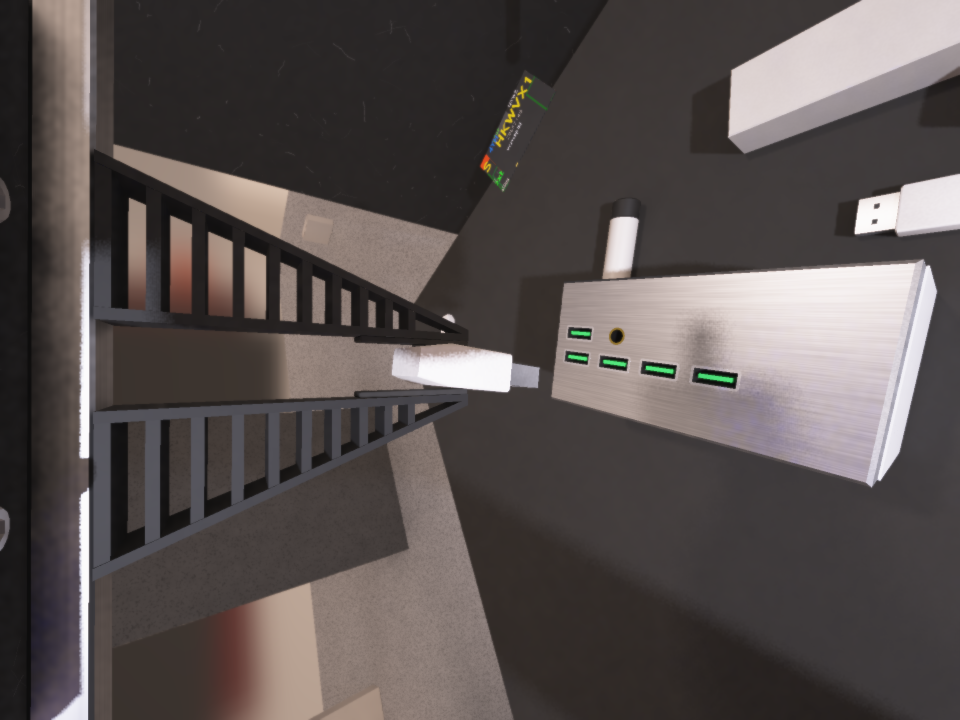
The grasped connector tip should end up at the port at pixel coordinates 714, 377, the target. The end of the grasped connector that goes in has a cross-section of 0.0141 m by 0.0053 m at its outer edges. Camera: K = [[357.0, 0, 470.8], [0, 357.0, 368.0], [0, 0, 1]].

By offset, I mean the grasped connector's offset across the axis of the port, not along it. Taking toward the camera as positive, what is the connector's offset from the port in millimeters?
-17.1 mm
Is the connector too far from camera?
Yes
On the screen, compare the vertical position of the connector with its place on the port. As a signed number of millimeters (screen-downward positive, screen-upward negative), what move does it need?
+2.3 mm
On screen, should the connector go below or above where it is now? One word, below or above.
below
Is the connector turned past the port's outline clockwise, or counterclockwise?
counterclockwise
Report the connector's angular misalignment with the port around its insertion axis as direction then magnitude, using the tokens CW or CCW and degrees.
CCW 8
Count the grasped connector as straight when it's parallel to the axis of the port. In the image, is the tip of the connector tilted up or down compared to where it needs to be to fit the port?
down
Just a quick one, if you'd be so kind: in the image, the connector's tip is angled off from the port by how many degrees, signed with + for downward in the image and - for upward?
+7°
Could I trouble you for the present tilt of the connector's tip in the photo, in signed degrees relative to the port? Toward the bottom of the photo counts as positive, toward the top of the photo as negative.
+7°
